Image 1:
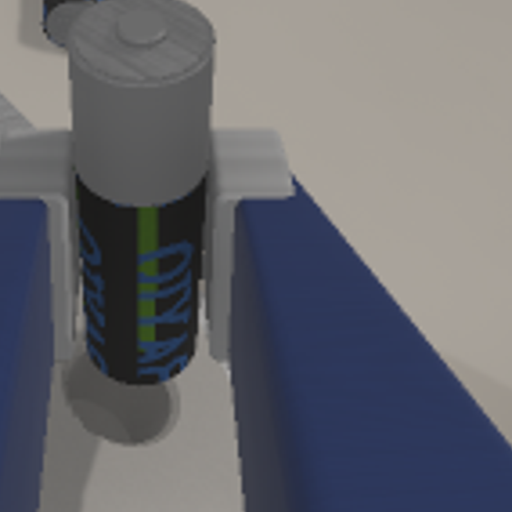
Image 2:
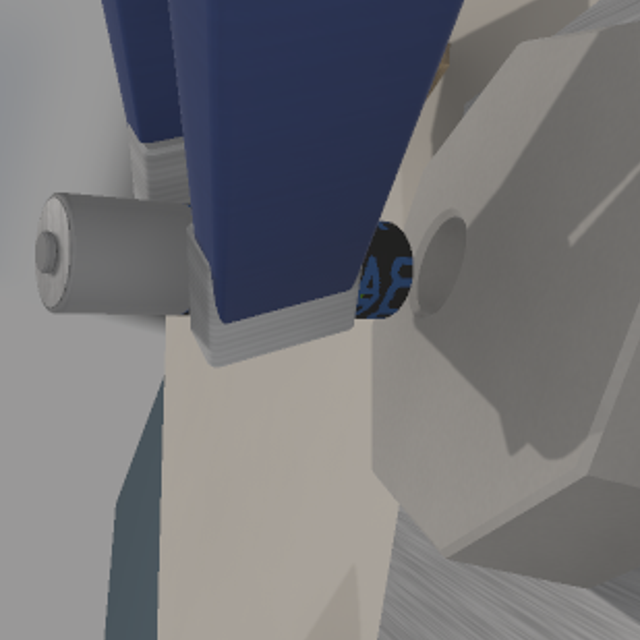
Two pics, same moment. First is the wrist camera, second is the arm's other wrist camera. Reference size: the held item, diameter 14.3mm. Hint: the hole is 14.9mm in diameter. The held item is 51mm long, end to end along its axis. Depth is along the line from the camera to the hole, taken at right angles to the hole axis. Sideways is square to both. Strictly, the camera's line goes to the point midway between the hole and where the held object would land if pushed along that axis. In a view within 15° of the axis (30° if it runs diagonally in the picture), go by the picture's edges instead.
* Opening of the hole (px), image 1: [121, 390]
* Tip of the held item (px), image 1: [141, 340]
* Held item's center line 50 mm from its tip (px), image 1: [141, 34]
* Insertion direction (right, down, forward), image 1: [-0.37, 0.64, 0.68]
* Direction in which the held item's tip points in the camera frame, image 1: [0.00, 0.68, 0.73]
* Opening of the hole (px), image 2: [435, 264]
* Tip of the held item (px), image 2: [382, 270]
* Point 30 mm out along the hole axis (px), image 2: [242, 206]
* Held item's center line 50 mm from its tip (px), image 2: [51, 252]
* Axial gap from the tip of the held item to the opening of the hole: 6.9 mm
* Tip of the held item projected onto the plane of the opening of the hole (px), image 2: [424, 282]
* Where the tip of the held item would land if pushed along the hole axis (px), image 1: [122, 368]
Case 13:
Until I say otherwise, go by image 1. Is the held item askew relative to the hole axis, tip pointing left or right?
Right
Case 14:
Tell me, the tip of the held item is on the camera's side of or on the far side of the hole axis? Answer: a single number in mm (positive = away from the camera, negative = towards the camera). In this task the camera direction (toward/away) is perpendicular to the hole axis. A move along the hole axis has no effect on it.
3.1
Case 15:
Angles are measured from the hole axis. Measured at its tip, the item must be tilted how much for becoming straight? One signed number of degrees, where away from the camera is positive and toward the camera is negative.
-11°
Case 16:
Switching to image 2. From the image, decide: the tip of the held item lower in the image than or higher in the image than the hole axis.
Lower
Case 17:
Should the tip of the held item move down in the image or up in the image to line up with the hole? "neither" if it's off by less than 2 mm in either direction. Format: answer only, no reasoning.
Up
